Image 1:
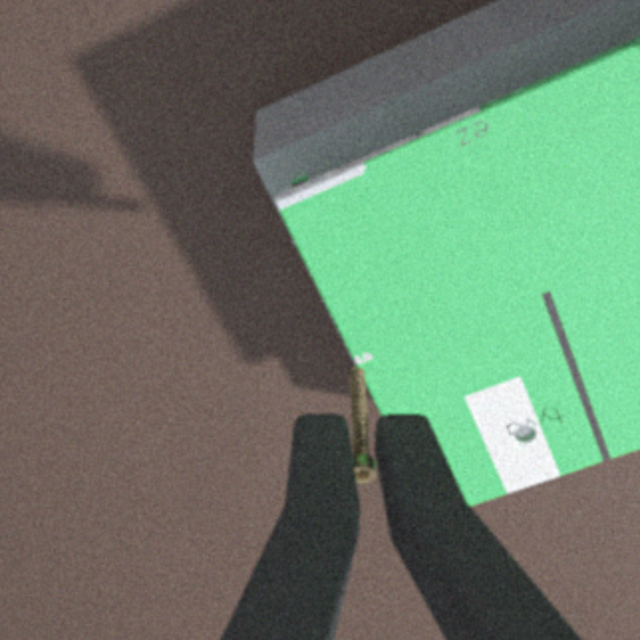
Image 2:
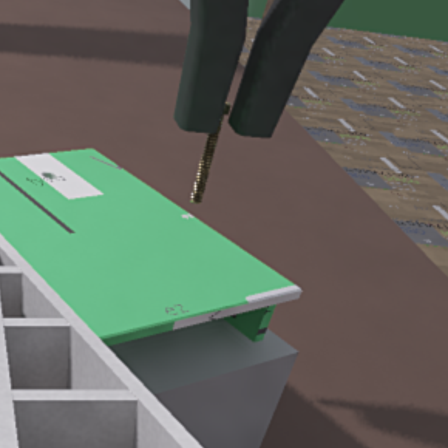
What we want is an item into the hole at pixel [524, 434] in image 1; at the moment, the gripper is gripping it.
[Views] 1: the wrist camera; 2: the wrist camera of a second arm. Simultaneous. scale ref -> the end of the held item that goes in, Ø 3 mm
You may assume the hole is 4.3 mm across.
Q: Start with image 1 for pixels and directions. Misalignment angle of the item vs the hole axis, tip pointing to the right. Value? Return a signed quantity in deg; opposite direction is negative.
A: 4
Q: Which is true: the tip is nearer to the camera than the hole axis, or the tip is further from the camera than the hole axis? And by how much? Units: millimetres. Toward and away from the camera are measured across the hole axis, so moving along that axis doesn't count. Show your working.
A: Image 1: tip at [357, 372], hole at [524, 434]
Image 2: tip at [195, 202], hole at [50, 175]
Let g be the gap along the axis, d the offset away from image 1's camera, and s the offset to the right in image 1
s ≈ -28.2 mm
In image 1 it looks -20.9 mm out along the axis: 0.63 g + 0.77 d + 0.09 s = -20.9
In image 2 it looks -0.1 mm out along the axis: 0.92 g + 0.34 d - 0.2 s = -0.1
Solving: g = 3.7 mm, d = -26.9 mm
So: nearer, 26.9 mm
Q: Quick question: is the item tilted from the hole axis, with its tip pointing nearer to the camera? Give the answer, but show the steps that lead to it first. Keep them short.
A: Tip at [357, 372]
20 mm back along its center line: [361, 448]
If it were straight, that would be at [365, 435]
The difference has a component of 12.7 px further from the camera
At about 4.71 px/mm, that's 12.7 / 4.71 = 2.7 mm
Its rear end leans asin(2.7 / 20) = 8° that way, so its tip points nearer to the camera
So: yes
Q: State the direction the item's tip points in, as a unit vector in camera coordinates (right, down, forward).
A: [0.04, -0.62, 0.79]
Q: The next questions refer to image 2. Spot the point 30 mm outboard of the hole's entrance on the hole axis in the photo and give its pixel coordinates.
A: [71, 68]
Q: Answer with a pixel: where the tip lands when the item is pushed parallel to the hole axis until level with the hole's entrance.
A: [191, 215]
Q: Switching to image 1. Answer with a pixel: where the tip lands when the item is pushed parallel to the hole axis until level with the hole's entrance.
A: [355, 361]
